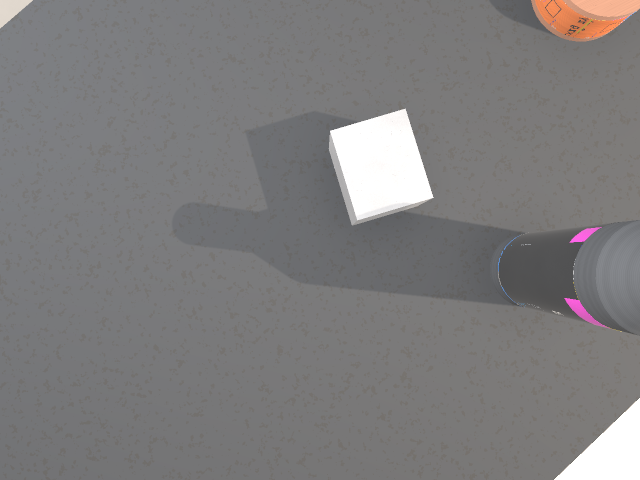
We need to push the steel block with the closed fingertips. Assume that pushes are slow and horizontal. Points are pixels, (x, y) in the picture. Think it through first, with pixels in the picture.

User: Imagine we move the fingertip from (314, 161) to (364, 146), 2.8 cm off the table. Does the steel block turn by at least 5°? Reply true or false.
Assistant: Center of mass: (376, 171)
Looking along the push, its line passes 2.1 cm left of the center of mass.
Pushing on the left turns it clockwise.
Answer: true
